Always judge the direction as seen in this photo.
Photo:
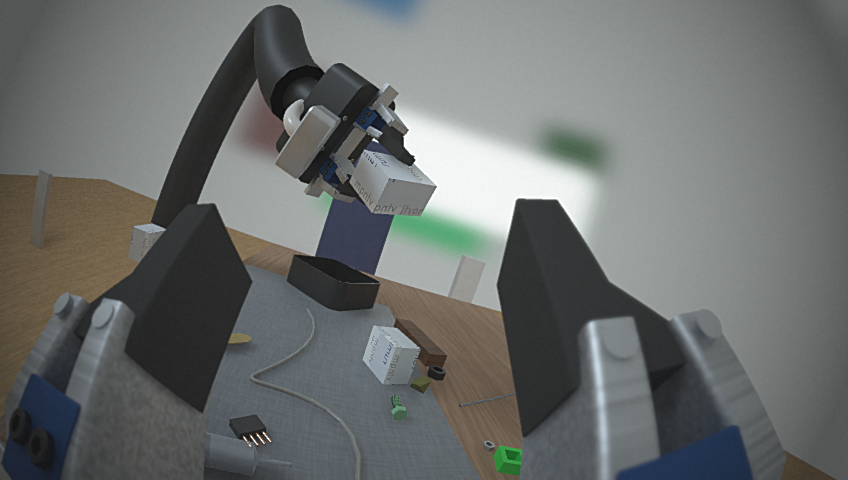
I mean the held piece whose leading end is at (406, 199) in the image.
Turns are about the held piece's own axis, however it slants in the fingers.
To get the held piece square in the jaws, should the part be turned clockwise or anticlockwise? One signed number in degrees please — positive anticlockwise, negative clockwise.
-16.1
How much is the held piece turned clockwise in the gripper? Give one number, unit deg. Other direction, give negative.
-16.1
